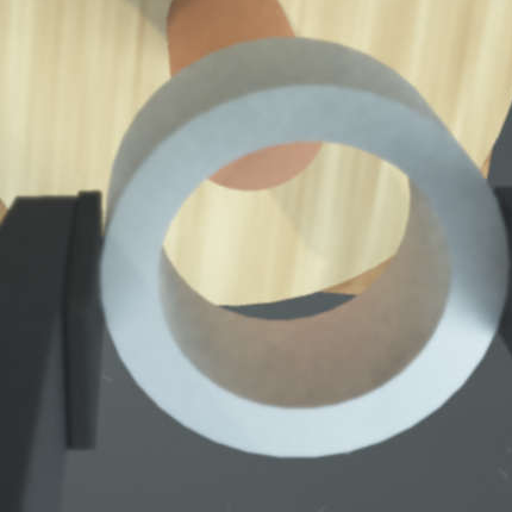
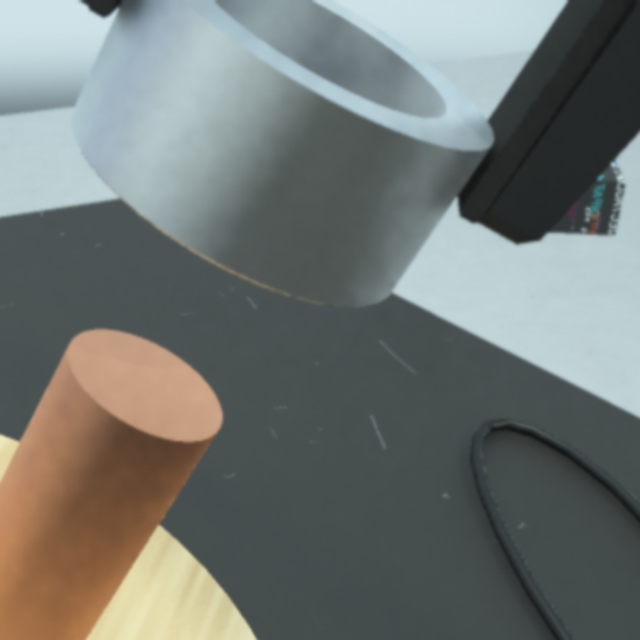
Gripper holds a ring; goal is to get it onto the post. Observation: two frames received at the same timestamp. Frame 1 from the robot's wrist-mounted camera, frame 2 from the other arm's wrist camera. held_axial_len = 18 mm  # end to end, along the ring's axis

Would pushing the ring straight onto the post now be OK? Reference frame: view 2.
Yes. It's lined up and straight, so guide it straight on.
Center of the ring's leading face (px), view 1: (282, 206)
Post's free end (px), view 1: (251, 119)
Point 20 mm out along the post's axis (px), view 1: (266, 174)
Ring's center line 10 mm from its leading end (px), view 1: (293, 243)
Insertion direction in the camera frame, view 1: [0.00, -0.27, 0.96]
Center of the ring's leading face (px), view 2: (236, 196)
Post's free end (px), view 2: (146, 383)
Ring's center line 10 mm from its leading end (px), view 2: (282, 113)
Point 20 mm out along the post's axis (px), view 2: (225, 243)
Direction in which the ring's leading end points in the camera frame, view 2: [-0.42, 0.71, 0.57]
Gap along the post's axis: 24.4 mm
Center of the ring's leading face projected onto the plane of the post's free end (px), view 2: (139, 370)
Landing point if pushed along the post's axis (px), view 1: (261, 133)
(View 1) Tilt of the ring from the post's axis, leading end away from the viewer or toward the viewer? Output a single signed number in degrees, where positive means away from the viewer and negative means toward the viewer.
0
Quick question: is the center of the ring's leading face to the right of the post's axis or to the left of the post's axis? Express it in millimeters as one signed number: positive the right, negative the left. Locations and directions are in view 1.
0.8
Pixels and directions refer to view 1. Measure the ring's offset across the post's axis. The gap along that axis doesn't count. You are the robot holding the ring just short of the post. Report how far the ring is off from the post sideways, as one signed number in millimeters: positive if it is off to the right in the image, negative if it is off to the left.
+0.8 mm
